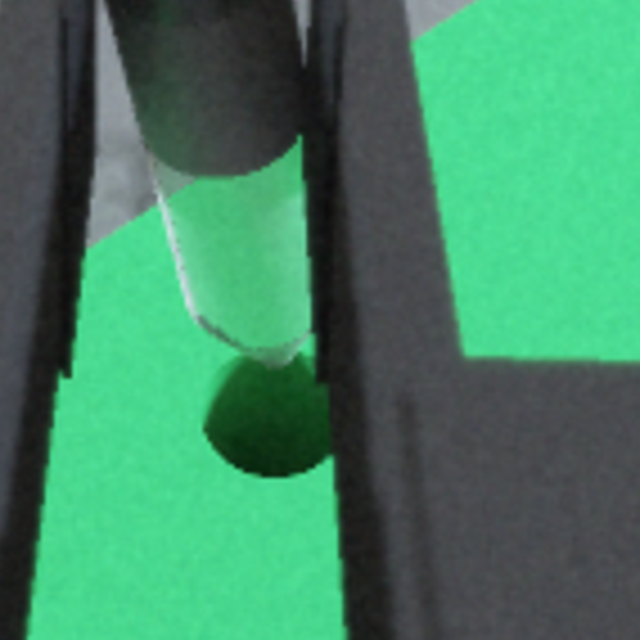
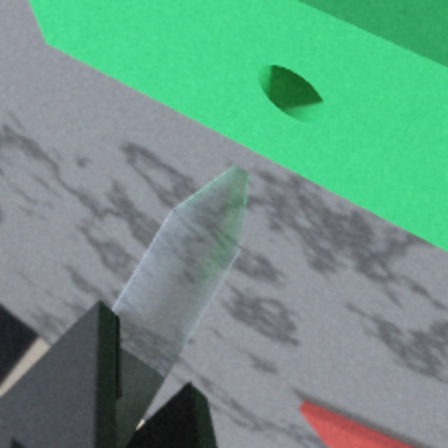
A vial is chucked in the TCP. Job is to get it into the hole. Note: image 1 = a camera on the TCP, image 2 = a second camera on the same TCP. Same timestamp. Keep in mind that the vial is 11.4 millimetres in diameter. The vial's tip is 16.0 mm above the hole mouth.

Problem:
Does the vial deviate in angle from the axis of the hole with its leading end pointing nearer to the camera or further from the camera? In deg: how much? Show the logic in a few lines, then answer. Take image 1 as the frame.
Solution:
If it were straight, the vial would be seen about 30° from end-on
It's seen about 31° from end-on
Its tail end leans 31 - 30 = 1° further from the camera, so its leading end points nearer to the camera
So: nearer, 1°

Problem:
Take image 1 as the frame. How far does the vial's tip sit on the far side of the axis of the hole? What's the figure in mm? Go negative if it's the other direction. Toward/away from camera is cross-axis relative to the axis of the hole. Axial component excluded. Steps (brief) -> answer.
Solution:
Image 1: leading end at [276, 351], hole at [273, 411]
Image 2: leading end at [240, 172], hole at [291, 94]
Let g be the gap along the axis, d the offset away from image 1's camera, and s the offset to the right in image 1
s ≈ 0.1 mm
In image 1 it looks 4.5 mm out along the axis: 0.47 g + 0.88 d = 4.5
In image 2 it looks 12.6 mm out along the axis: 0.89 g + 0.44 d - 0.13 s = 12.6
Solving: g = 15.8 mm, d = -3.3 mm
So: -3.3

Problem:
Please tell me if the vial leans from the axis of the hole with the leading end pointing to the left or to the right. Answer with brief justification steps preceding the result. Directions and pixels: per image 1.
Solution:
Leading end at [276, 351]
30 mm back along its center line: [226, 121]
If it were straight, that would be at [282, 123]
The difference has a component of 56.2 px to the left
At about 15.11 px/mm, that's 56.2 / 15.11 = 3.7 mm
Its tail end leans asin(3.7 / 30) = 7° that way, so its leading end points to the right
So: right
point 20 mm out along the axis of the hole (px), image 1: [277, 283]
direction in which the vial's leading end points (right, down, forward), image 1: [0.13, 0.63, 0.76]
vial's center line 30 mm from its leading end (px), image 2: [135, 349]
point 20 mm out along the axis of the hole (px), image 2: [213, 196]
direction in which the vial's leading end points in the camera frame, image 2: [0.51, -0.85, 0.12]
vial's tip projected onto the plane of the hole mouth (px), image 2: [303, 89]
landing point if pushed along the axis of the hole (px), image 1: [273, 449]

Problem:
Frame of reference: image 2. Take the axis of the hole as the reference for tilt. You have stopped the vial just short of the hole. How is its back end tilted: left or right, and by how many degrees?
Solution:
Right, 7°
